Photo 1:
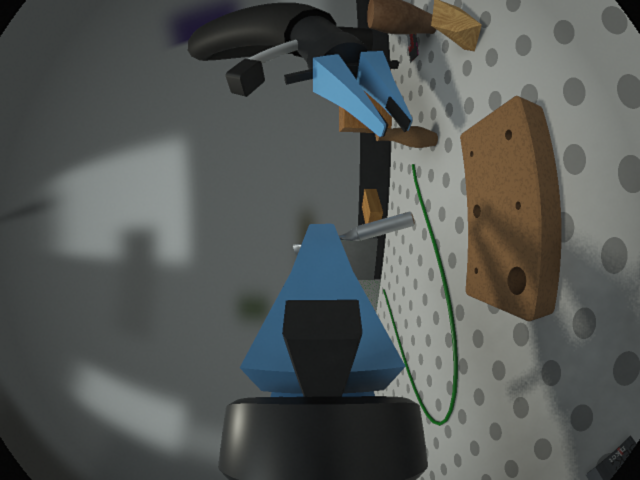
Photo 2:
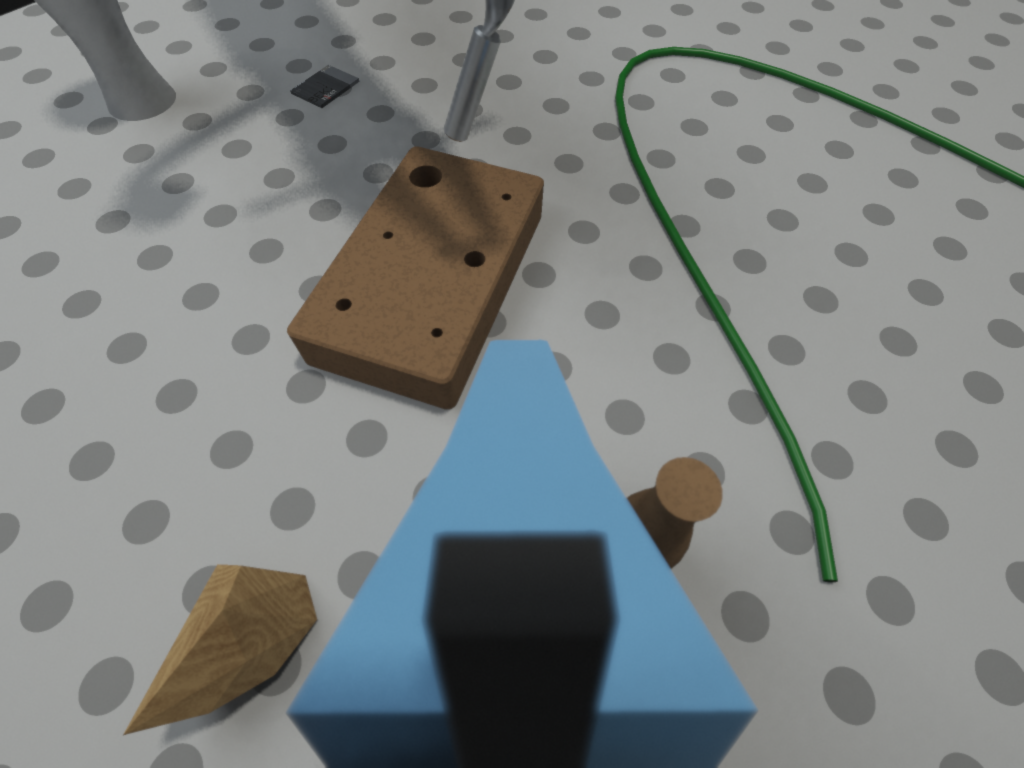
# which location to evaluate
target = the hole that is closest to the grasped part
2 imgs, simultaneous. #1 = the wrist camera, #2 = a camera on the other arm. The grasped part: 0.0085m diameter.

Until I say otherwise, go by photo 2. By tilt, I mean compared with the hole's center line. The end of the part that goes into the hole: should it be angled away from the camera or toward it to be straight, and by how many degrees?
Away from the camera, 6.6°
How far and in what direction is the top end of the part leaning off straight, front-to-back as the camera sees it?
6.6° away from the camera
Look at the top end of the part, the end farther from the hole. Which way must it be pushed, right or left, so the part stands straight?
Left
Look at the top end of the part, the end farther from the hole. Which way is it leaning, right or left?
Right
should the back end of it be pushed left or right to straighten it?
left
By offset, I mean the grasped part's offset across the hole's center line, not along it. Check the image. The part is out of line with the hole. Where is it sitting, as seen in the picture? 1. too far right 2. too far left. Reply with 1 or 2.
2
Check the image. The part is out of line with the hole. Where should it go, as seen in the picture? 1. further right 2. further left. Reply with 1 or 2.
1
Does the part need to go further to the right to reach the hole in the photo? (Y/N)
Y
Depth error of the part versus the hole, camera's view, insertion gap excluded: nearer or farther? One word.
farther
